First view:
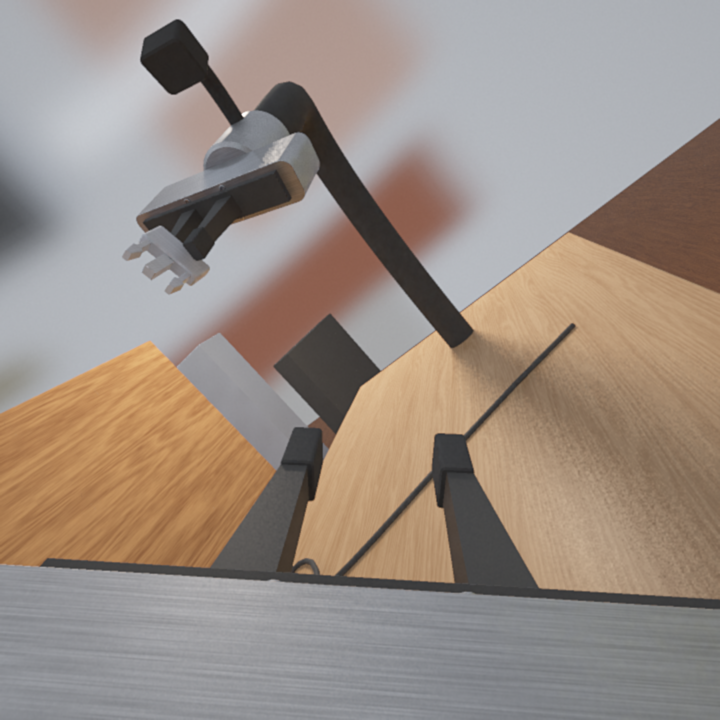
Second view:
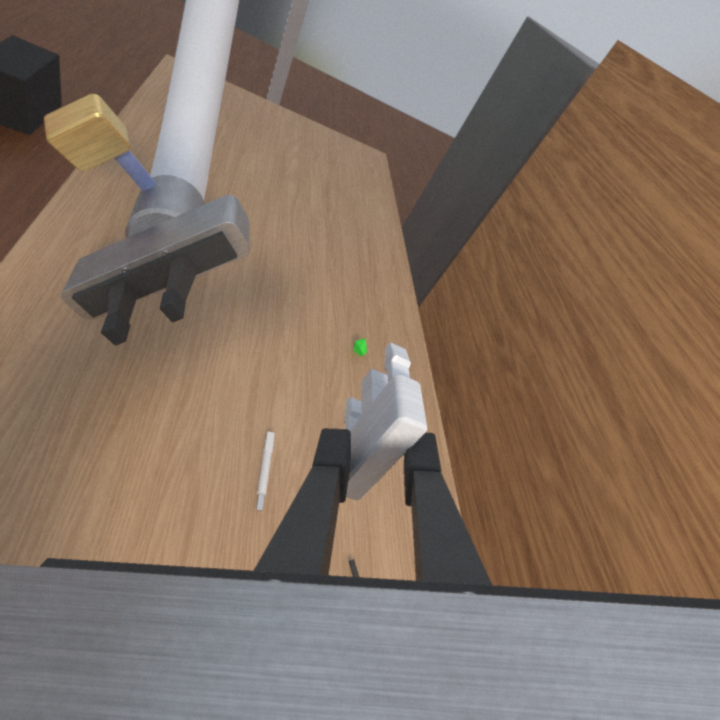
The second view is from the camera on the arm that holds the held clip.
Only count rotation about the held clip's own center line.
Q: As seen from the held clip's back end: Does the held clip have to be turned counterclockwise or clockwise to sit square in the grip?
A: Counterclockwise
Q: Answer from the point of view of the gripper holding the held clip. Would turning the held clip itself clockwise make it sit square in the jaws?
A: No
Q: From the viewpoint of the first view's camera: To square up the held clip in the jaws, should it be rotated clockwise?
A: Yes
